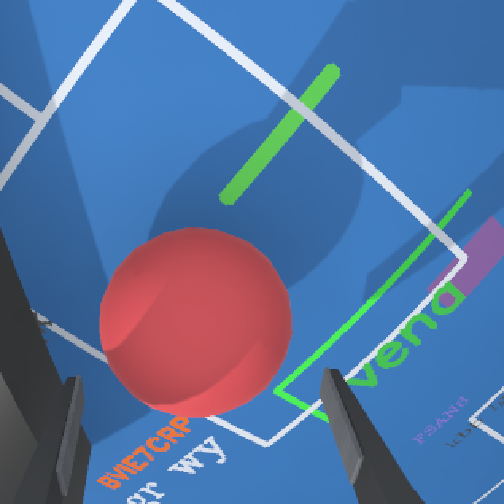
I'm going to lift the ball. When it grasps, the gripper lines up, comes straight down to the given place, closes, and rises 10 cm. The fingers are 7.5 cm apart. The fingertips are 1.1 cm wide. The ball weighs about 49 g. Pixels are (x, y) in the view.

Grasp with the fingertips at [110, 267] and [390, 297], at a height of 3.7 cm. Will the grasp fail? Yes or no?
Yes
